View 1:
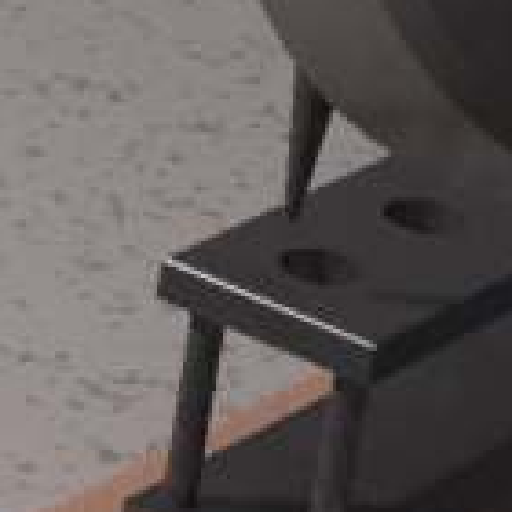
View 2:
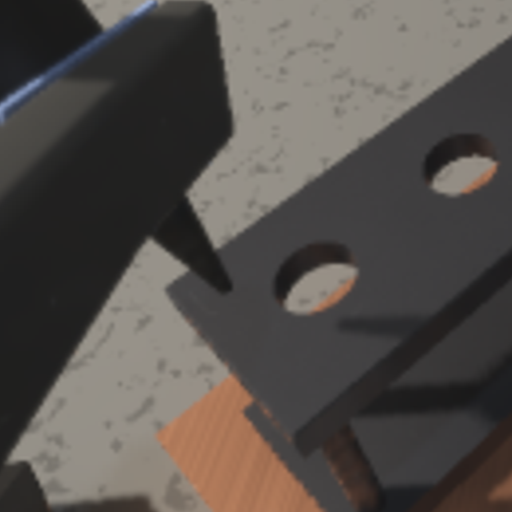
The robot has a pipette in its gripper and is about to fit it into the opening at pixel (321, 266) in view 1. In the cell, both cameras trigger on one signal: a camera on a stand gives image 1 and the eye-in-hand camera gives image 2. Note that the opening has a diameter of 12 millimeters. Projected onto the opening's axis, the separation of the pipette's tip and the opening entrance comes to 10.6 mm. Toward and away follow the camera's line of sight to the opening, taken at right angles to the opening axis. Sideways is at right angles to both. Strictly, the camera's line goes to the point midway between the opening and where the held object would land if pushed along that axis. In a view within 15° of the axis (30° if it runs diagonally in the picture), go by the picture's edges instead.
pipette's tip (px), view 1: [290, 217]
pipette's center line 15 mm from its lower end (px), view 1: [309, 122]
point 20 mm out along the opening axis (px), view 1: [344, 133]
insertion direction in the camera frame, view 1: [-0.11, 0.91, 0.41]
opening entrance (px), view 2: [315, 276]
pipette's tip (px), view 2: [225, 287]
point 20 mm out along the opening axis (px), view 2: [275, 194]
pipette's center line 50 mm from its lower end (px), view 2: [54, 81]
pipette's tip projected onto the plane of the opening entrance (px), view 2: [249, 329]
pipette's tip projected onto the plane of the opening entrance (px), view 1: [278, 288]

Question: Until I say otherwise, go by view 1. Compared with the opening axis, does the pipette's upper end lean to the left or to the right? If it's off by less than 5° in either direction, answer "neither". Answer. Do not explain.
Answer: neither

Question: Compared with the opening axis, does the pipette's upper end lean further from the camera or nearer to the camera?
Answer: nearer

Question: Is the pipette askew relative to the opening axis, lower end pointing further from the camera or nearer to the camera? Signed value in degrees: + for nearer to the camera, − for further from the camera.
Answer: -7

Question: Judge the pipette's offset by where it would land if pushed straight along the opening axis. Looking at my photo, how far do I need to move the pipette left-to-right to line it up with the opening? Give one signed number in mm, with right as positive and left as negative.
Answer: +5.2 mm

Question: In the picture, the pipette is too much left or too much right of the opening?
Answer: Too much left

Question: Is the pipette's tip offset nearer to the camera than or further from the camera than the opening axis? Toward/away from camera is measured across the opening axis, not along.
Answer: nearer

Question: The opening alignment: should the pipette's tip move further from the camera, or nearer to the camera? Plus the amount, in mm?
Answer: further, 9.6 mm
